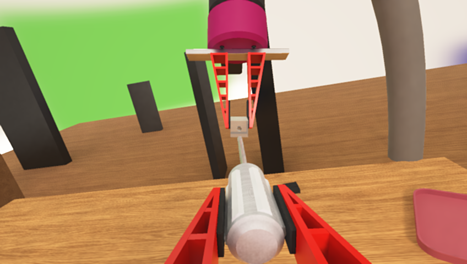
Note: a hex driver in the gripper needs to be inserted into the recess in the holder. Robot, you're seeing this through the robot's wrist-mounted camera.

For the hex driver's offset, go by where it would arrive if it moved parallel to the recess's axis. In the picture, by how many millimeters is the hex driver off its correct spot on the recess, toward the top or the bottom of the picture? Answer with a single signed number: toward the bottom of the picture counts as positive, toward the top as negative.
+3.6 mm
